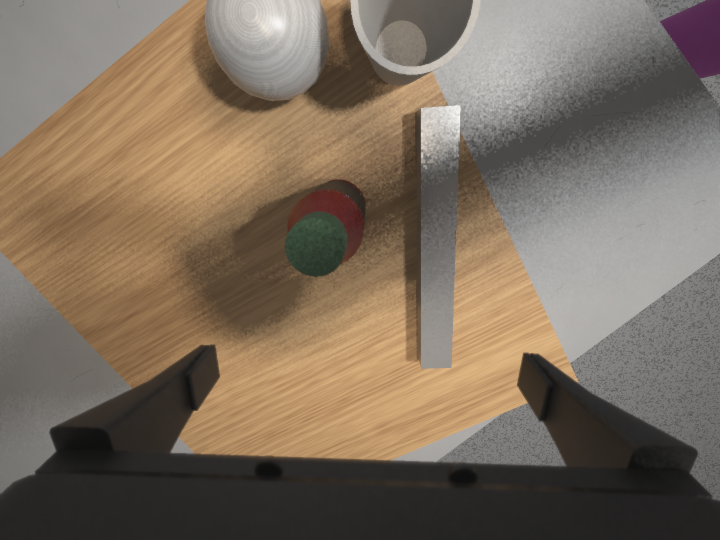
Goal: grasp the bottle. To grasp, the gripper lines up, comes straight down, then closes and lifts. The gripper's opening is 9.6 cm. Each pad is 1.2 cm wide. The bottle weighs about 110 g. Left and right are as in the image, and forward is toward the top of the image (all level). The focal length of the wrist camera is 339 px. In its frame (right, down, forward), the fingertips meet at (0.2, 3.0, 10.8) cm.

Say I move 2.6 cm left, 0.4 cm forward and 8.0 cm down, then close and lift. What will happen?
It slips out as the fingers close.

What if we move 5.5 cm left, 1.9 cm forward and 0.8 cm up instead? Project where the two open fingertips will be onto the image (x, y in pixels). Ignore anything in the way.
(8, 316) and (341, 324)

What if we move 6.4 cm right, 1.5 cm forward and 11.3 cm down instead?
(395, 235) and (553, 237)
